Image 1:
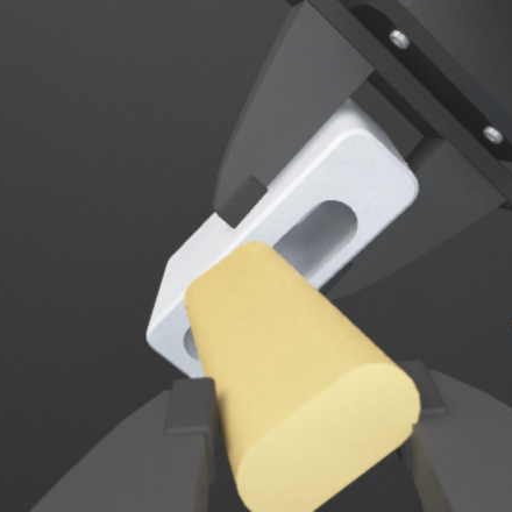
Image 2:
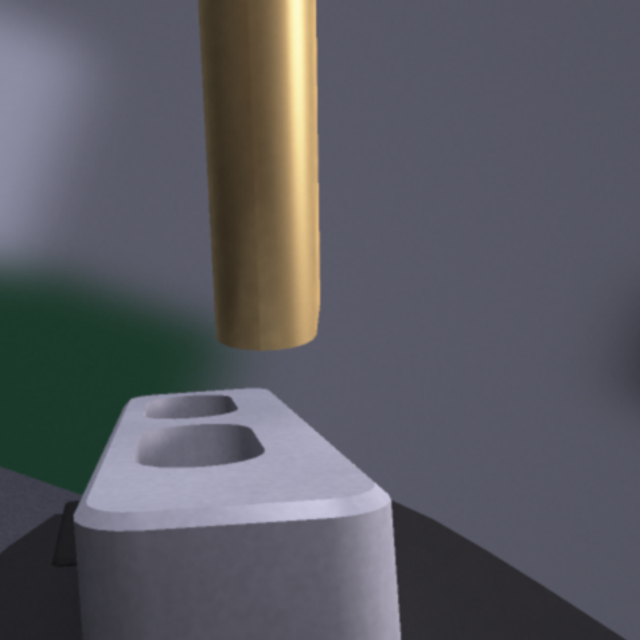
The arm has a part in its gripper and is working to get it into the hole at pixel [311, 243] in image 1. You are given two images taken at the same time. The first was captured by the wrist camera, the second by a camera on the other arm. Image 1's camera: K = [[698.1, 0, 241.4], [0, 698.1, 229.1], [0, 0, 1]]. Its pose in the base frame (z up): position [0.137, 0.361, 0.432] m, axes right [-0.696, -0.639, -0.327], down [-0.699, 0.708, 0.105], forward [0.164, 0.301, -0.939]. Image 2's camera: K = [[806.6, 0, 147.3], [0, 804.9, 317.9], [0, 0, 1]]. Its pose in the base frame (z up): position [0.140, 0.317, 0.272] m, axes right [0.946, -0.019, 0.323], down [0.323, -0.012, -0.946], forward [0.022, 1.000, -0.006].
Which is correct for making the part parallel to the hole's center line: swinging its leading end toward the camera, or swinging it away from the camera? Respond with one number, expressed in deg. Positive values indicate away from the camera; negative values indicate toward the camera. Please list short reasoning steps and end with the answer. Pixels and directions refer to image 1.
Leading end at (232, 282)
50 mm back along its center line: (275, 353)
If it were straight, that would be at (220, 410)
The difference has a component of 49.2 px toward the camera
At about 4.96 px/mm, that's 49.2 / 4.96 = 9.9 mm
Its back end leans asin(9.9 / 50) = 11° that way, so its leading end points away from the camera
Final answer: -11
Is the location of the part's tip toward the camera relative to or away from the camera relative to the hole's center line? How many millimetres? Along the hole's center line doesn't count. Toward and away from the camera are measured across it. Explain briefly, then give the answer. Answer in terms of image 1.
Image 1: leading end at (232, 282), hole at (311, 243)
Image 2: leading end at (270, 317), hole at (196, 442)
Let g be the gap along the axis, d the offset away from image 1's camera, and s the offset to the right in image 1
s ≈ -19.9 mm
In image 1 it looks 6.1 mm out along the axis: 0.4 g + 0.91 d + 0.13 s = 6.1
In image 2 it looks 15.5 mm out along the axis: 0.99 g + 0.12 d - 0.12 s = 15.5
Solving: g = 12.8 mm, d = 3.9 mm
Final answer: away, 3.9 mm
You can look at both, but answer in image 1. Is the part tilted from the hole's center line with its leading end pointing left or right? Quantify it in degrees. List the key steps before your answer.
Leading end at (232, 282)
50 mm back along its center line: (275, 353)
If it were straight, that would be at (220, 410)
The difference has a component of 56.8 px right
At about 5.84 px/mm, that's 56.8 / 5.84 = 9.7 mm
Its back end leans asin(9.7 / 50) = 11° that way, so its leading end points left
Final answer: left, 11°
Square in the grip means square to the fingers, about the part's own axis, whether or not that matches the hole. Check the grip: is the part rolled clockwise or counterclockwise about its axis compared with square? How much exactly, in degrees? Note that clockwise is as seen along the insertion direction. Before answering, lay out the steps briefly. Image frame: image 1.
Across its leading end, its midline runs from (189, 314) to (274, 251)
Square in the fingers, that would run from (179, 289) to (283, 276)
So it's rolled about 30° counterclockwise
Final answer: counterclockwise, 30°
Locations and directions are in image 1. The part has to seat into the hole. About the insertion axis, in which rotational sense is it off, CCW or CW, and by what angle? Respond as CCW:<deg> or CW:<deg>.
CW:13
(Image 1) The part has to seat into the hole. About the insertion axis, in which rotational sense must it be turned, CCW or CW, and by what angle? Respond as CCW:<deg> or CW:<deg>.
CCW:13
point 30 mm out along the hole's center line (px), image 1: (321, 298)
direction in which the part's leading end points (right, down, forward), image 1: [-0.16, -0.17, 0.97]
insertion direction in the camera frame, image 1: [0.03, -0.37, 0.93]
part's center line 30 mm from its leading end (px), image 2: (262, 79)
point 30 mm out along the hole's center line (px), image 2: (176, 171)
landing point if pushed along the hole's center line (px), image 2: (277, 414)
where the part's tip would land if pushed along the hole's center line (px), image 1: (234, 260)
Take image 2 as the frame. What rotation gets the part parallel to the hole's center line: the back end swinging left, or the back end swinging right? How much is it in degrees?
left, 1°
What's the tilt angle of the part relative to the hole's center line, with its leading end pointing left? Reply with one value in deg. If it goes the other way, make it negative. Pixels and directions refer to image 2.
1
